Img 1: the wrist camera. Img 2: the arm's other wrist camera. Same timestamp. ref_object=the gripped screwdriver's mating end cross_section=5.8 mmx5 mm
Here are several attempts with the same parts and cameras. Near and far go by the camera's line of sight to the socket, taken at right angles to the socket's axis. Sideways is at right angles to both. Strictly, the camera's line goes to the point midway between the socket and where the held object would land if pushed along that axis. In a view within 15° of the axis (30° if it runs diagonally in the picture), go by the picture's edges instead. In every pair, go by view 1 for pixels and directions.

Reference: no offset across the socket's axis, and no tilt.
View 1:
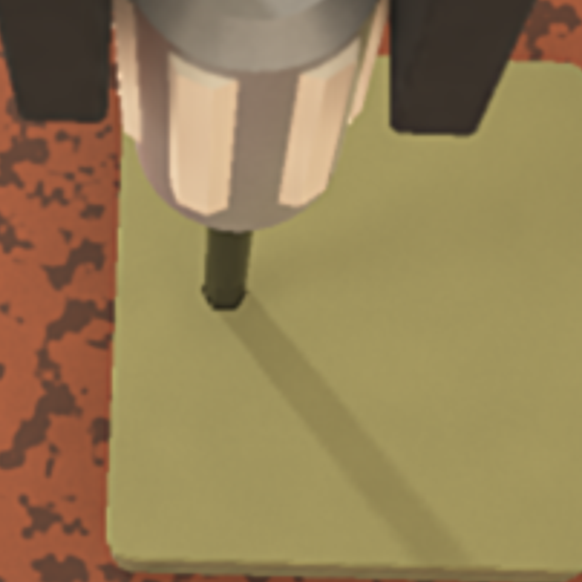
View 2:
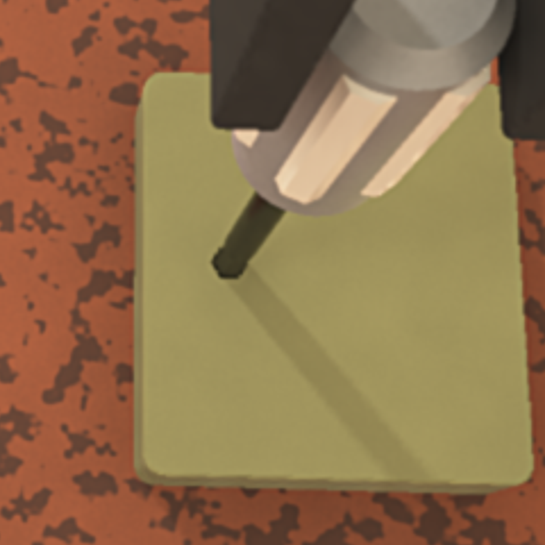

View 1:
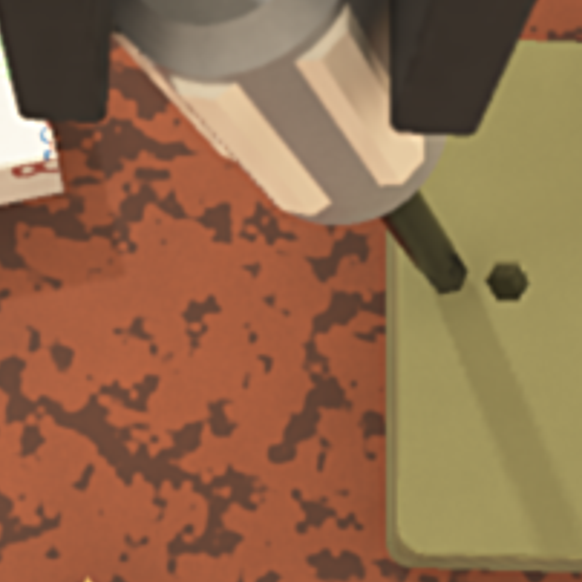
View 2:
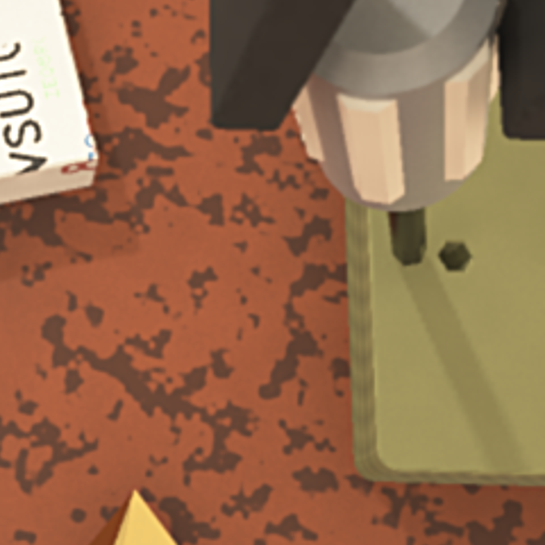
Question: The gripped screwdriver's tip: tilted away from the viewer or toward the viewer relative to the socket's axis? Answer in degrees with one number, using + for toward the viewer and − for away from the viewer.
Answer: -10.9
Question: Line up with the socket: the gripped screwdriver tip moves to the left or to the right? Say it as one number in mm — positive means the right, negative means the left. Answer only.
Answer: 7.4
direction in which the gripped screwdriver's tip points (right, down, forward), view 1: [0.31, 0.20, 0.93]
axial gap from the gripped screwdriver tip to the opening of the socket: 1.0 mm

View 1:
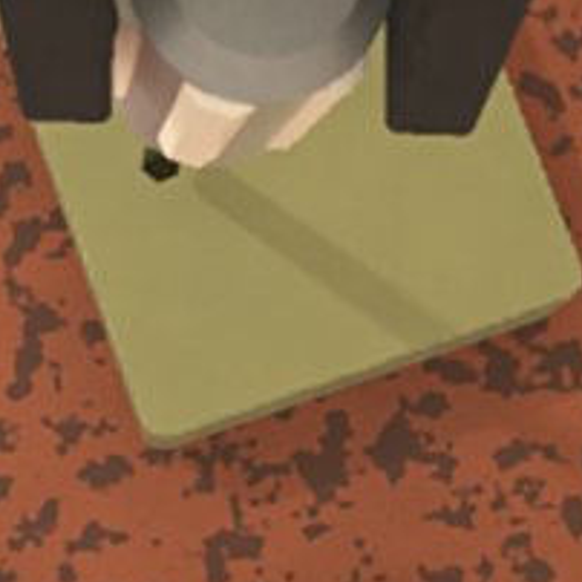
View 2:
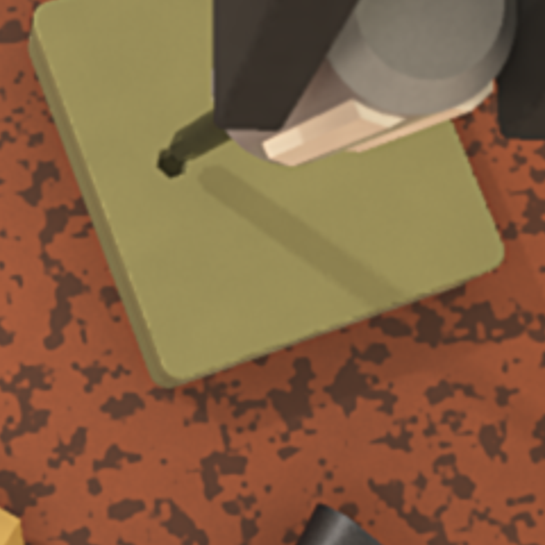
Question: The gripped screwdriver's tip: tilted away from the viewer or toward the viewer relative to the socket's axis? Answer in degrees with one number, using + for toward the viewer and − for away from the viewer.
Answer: -8.8
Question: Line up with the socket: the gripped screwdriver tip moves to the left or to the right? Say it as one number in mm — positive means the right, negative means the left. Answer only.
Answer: -0.7
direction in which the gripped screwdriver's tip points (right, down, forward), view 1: [-0.12, -0.01, 0.99]
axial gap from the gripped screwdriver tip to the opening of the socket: 6.0 mm

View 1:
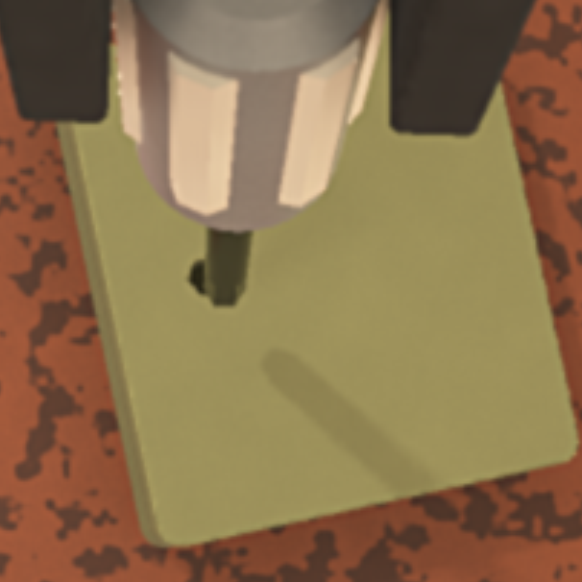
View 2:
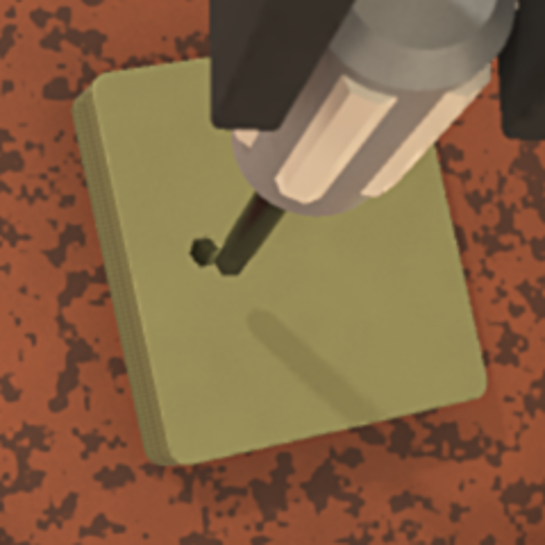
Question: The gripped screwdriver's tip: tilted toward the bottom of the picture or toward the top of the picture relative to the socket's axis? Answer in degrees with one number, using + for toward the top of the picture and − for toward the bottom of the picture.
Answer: -7.6
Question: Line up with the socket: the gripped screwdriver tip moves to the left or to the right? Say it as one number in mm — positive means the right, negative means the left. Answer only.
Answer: 0.5
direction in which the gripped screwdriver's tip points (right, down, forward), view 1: [-0.03, 0.22, 0.97]
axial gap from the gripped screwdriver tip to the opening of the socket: 12.4 mm
